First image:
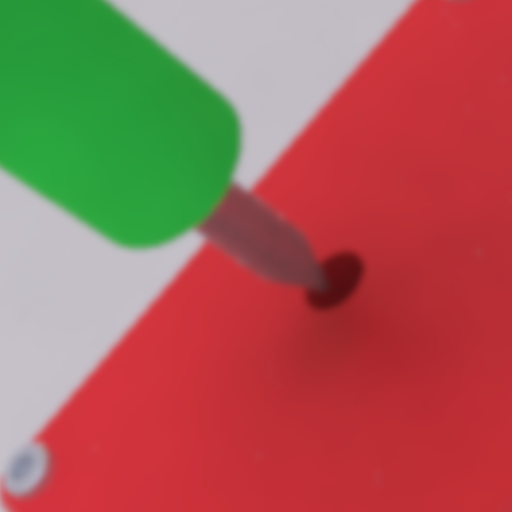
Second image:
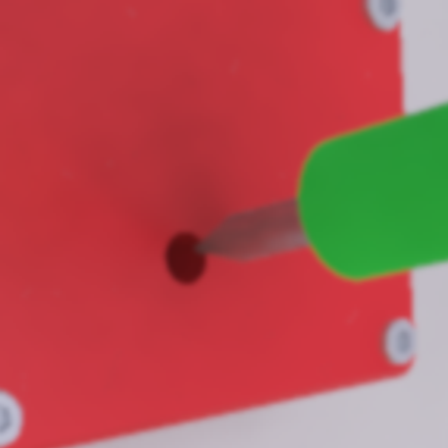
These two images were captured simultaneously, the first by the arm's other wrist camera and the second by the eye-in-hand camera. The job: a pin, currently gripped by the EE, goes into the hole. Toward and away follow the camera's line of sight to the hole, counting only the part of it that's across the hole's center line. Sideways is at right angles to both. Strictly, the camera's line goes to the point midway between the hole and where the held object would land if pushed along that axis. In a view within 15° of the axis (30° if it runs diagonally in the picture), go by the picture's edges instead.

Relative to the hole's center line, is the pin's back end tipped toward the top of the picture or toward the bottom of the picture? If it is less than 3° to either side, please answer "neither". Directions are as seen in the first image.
neither

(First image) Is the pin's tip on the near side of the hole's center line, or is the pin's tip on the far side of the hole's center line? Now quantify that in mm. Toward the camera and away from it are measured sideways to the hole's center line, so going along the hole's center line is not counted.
near side, 1.1 mm

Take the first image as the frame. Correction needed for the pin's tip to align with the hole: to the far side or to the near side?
far side

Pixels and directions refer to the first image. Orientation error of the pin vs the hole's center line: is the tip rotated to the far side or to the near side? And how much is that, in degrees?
far side, 10°

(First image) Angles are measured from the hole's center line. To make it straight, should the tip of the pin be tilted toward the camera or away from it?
The tip should be tilted 10° toward the camera.
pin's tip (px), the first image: (324, 286)
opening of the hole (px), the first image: (333, 280)
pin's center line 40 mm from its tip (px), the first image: (69, 98)
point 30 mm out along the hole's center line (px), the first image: (129, 115)
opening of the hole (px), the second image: (186, 258)
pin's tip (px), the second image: (198, 248)
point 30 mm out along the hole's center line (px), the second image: (357, 266)
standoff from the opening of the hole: 1.4 mm
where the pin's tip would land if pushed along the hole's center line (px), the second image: (191, 248)
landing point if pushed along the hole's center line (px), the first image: (332, 293)
